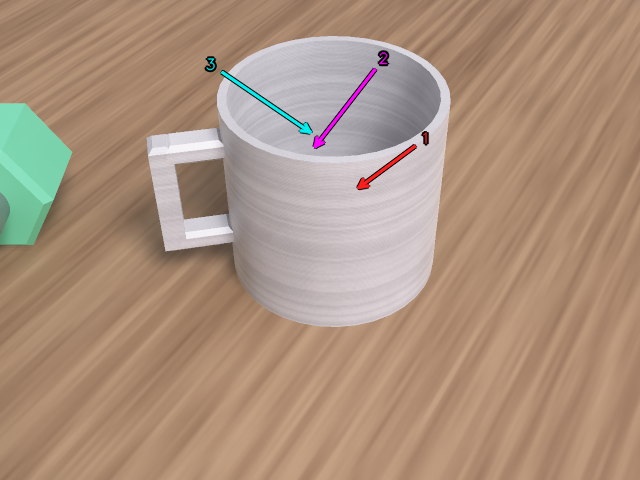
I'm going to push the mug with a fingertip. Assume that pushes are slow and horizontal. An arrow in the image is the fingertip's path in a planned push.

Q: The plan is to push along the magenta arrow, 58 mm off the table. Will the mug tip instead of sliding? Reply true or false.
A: false
